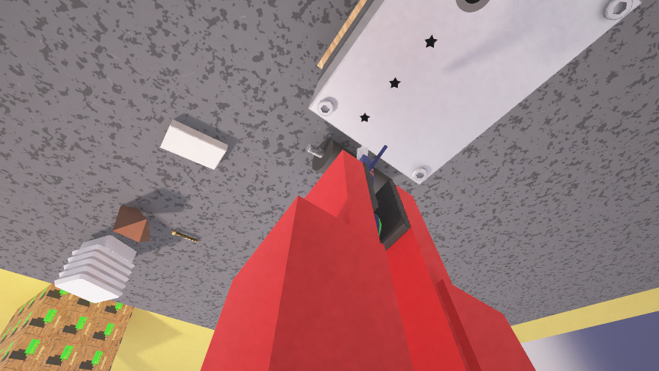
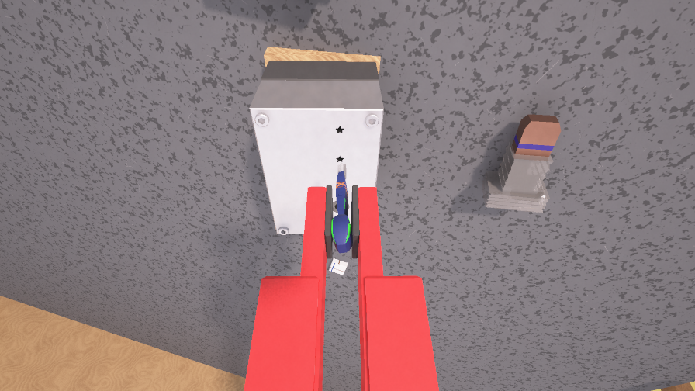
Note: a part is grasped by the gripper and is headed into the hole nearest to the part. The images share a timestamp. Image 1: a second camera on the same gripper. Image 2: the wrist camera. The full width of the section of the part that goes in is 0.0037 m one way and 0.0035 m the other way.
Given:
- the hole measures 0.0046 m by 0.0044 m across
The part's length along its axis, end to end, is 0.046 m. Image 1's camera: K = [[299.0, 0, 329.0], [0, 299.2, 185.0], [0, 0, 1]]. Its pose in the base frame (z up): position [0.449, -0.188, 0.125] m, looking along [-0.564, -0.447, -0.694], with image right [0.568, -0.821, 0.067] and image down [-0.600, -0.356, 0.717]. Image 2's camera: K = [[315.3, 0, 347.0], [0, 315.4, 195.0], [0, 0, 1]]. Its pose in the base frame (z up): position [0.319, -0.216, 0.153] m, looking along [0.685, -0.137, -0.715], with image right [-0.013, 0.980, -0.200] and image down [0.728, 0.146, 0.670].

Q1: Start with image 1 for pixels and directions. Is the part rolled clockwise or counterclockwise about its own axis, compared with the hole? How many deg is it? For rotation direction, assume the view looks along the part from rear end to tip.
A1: Unclear from this view: somewhere between 4° clockwise and 26° counterclockwise. A closer look or another angle would help.

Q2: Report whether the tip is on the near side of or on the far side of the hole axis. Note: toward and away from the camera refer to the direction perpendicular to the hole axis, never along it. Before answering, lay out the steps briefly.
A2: Image 1: tip at (362, 149), hole at (364, 117)
Image 2: tip at (342, 165), hole at (339, 130)
Let g be the gap along the axis, d the offset away from image 1's camera, and s the offset to the right in image 1
s ≈ -0.3 mm
In image 1 it looks 10.6 mm out along the axis: 0.44 g + 0.9 d = 10.6
In image 2 it looks 15.4 mm out along the axis: 0.52 g - 0.67 d + 0.52 s = 15.4
Solving: g = 27.7 mm, d = -1.7 mm
=> near side

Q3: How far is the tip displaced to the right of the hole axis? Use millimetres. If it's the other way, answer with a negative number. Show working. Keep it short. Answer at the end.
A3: Tip at (362, 149), hole at (364, 117)
Gap along the axis ≈ 27.5 mm
Pushed straight in, it lands at (364, 114)
Its miss has a component of 0.6 px left
Scale that way ≈ 2.41 px/mm
Offset = 0.6 / 2.41 = 0.2 mm
=> -0.2

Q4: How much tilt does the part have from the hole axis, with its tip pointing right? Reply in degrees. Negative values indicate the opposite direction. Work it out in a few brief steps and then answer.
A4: Tip at (362, 149)
10 mm back along its center line: (362, 165)
If it were straight, that would be at (362, 165)
The difference has a component of 0.0 px right
At about 3.15 px/mm, that's 0.0 / 3.15 = 0.0 mm
Its rear end leans asin(0.0 / 10) = 0° that way
=> 0
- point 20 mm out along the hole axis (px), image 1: (363, 142)
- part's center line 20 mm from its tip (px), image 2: (342, 196)
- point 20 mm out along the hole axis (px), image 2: (339, 153)
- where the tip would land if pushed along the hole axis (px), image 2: (342, 132)
